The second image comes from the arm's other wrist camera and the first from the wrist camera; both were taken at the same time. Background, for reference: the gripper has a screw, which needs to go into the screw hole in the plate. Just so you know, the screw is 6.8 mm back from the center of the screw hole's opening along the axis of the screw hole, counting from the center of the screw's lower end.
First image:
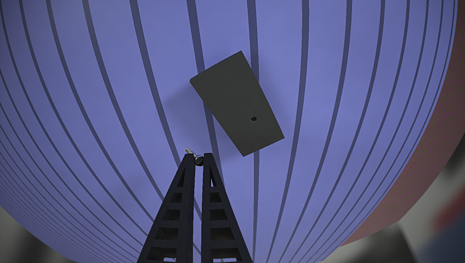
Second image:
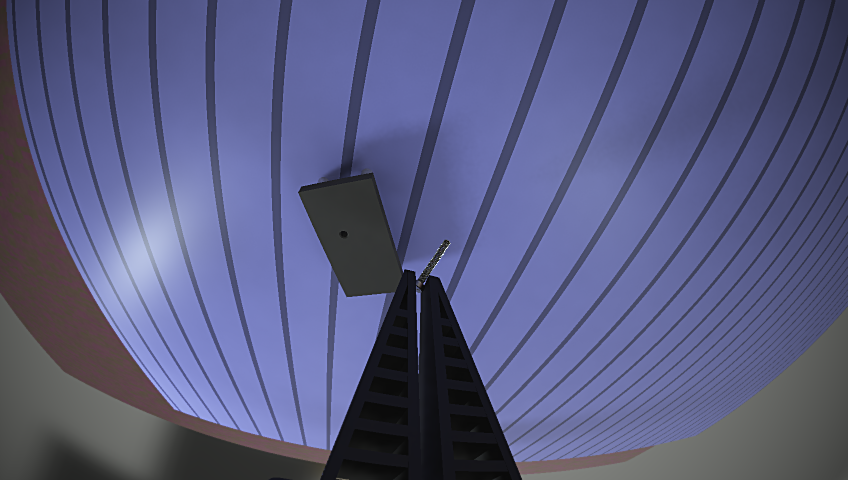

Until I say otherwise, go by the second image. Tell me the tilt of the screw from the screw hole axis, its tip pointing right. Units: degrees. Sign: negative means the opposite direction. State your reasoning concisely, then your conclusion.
Tip at [447, 241]
20 mm back along its center line: [422, 279]
If it were straight, that would be at [449, 276]
The difference has a component of 25.1 px left
At about 2.68 px/mm, that's 25.1 / 2.68 = 9.4 mm
Its tail end leans asin(9.4 / 20) = 28° that way, so its tip points right
Answer: +28
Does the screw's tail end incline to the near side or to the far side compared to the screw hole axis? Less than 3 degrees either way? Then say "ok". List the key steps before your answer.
If it were straight, the screw would be seen about 40° from end-on
It's seen about 60° from end-on
Its tail end leans 60 - 40 = 20° to the far side, so its tip points to the near side
Answer: Far side
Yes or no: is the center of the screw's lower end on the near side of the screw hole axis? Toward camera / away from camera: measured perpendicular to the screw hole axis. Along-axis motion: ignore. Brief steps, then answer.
The second image: tip at [447, 241], screw hole at [343, 234]
The first image: tip at [187, 149], screw hole at [253, 119]
Let g be the gap along the axis, d the offset away from the second image's camera, and s the offset to the right in the second image
s ≈ 43.3 mm
In the second image it looks -8.9 mm out along the axis: 0.65 g + 0.74 d - 0.17 s = -8.9
In the first image it looks 5.1 mm out along the axis: 0.57 g - 0.81 d - 0.13 s = 5.1
Solving: g = 7.1 mm, d = -8.3 mm
Answer: Yes
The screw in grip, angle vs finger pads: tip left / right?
Right
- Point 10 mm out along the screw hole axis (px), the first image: [257, 129]
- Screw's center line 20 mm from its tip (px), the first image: [197, 158]
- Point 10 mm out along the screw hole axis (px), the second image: [339, 249]
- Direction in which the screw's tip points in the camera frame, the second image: [0.52, -0.72, 0.46]
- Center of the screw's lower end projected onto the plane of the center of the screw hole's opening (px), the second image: [446, 231]
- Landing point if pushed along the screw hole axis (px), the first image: [188, 142]
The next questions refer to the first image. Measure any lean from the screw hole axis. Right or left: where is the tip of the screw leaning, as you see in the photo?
left
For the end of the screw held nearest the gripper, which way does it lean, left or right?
right
